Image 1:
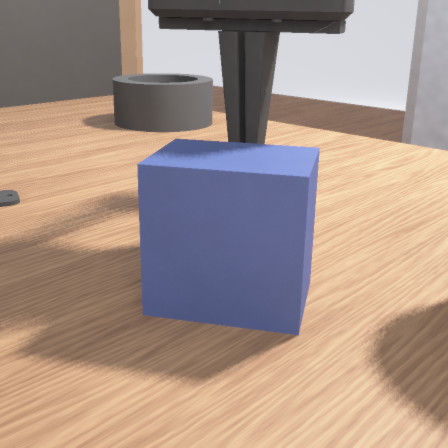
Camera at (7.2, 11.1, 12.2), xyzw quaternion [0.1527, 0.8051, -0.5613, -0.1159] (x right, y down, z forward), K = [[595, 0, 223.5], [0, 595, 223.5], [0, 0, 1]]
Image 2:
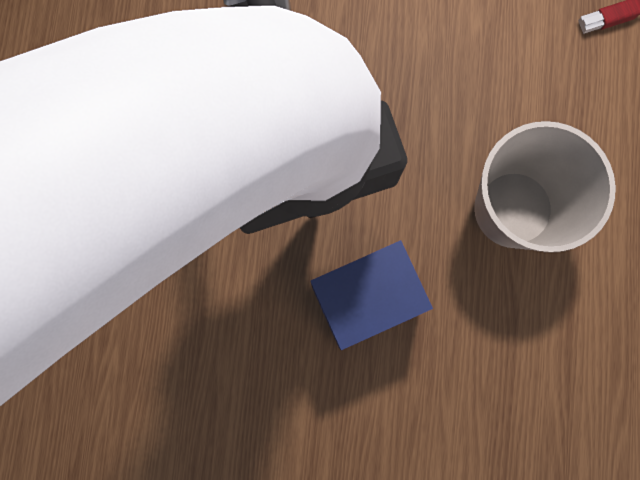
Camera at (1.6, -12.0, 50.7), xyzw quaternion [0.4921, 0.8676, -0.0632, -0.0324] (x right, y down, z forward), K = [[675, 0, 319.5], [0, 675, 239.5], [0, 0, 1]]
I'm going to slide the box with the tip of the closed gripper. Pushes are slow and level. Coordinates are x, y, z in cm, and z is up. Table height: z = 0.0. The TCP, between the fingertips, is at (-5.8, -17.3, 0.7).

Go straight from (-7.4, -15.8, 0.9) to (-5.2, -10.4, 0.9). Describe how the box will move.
It slides, and turns clockwise by about 25° (seen from above).
